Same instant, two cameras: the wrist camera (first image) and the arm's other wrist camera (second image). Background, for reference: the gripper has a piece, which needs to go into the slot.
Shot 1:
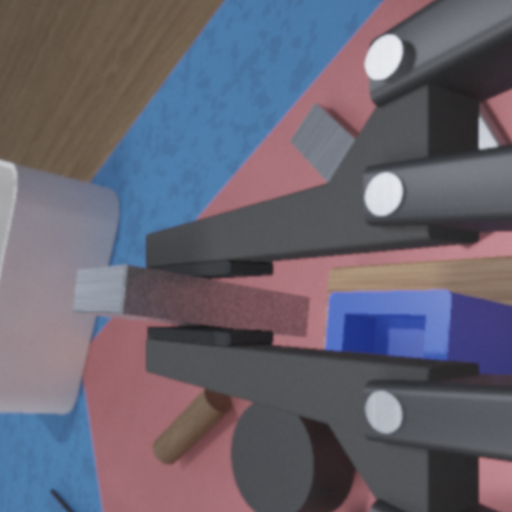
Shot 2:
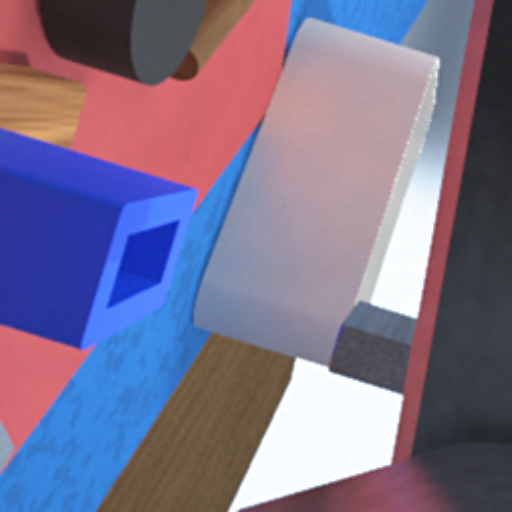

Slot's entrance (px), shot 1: [380, 338]
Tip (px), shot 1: [275, 316]
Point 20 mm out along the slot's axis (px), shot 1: [324, 331]
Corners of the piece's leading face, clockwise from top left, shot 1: [247, 298], [311, 297], [308, 337], [244, 333]
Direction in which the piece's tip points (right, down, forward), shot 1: [0.85, 0.12, 0.52]
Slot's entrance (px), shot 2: [146, 260]
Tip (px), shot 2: [343, 333]
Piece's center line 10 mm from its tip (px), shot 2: [398, 350]
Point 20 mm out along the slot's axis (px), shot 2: [256, 295]
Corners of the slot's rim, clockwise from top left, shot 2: [128, 235], [180, 219], [161, 282], [105, 309]
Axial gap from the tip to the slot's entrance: 36.4 mm
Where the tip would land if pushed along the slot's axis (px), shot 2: [141, 270]
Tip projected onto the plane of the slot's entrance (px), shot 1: [384, 332]
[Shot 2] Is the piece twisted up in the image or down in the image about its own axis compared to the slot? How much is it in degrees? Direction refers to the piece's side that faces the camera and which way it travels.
0 degrees
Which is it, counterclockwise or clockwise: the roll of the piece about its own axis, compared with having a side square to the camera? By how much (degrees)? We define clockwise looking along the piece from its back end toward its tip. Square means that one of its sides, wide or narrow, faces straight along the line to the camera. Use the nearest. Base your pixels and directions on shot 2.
16 degrees counterclockwise
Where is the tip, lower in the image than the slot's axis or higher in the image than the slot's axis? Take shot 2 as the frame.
Lower
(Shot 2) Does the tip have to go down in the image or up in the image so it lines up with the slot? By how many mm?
1.8 mm up
